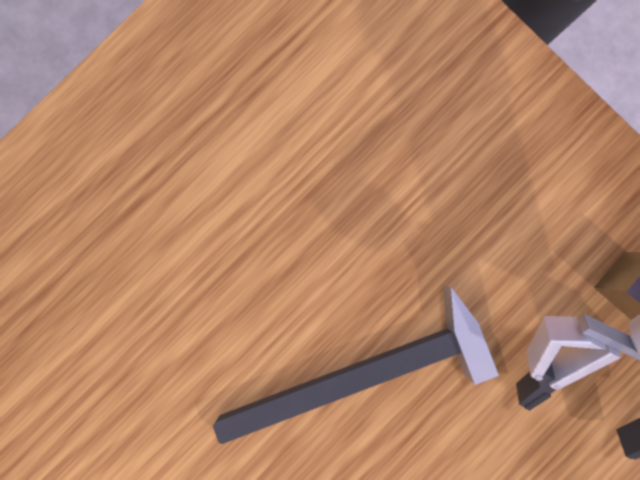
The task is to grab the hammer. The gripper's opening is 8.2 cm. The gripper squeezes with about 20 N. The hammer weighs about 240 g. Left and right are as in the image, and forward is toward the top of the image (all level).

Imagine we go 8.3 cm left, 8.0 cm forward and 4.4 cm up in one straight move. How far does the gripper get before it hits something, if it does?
All the way
